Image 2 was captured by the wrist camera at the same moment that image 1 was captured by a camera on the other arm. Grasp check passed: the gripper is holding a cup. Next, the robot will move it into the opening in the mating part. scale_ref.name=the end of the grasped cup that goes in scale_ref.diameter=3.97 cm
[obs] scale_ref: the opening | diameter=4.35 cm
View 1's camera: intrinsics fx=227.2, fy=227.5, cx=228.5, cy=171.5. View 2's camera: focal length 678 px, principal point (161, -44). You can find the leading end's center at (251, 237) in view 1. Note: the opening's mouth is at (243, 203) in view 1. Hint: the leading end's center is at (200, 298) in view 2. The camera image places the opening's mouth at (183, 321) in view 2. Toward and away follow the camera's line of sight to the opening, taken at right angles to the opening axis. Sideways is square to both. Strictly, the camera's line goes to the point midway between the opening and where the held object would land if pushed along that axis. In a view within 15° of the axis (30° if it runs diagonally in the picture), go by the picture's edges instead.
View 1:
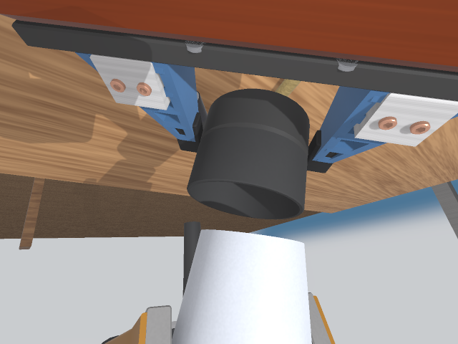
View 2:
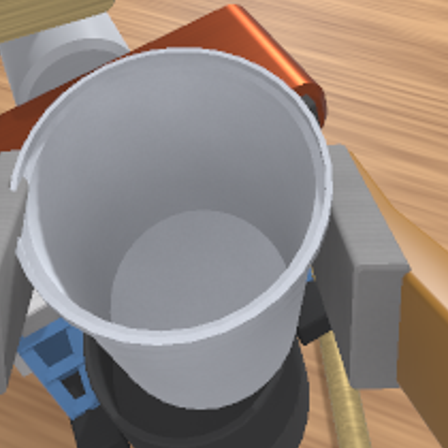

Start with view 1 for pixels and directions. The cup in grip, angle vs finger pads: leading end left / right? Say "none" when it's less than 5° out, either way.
Right

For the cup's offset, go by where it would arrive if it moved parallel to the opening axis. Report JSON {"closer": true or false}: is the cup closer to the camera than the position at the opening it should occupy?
{"closer": false}

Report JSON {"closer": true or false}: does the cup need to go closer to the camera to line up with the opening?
{"closer": true}

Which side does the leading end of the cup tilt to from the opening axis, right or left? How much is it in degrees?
Left, 3°

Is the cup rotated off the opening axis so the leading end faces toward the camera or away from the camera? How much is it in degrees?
Toward, 5°

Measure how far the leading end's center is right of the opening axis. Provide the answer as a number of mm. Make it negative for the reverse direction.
5.2

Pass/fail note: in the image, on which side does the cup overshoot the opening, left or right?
Right
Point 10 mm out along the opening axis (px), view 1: (238, 228)
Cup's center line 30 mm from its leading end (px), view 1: (242, 325)
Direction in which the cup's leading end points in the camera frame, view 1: [0.13, -0.94, 0.32]
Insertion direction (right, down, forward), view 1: [0.19, -0.90, 0.39]
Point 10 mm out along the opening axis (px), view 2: (173, 300)
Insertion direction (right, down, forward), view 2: [0.24, 0.77, 0.60]
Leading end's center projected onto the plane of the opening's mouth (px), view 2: (212, 323)
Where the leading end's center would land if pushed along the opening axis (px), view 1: (255, 208)

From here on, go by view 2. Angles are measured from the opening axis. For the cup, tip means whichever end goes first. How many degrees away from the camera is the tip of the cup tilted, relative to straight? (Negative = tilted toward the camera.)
4°

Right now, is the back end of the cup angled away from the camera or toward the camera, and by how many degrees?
Toward the camera, 4 degrees

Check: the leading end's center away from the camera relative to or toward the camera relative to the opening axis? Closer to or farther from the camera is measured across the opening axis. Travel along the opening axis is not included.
Toward

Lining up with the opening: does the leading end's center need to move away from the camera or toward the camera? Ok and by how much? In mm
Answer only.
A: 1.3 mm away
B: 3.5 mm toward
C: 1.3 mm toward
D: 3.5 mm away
D
